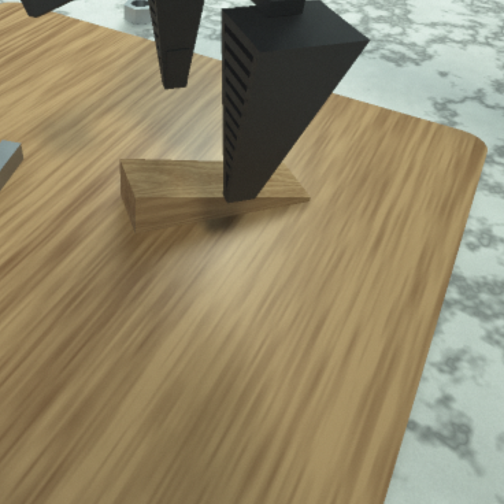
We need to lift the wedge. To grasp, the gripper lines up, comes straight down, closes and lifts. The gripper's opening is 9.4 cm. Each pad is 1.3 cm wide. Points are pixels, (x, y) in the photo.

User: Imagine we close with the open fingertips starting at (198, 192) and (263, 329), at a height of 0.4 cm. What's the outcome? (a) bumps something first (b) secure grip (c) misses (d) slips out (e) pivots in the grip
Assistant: a
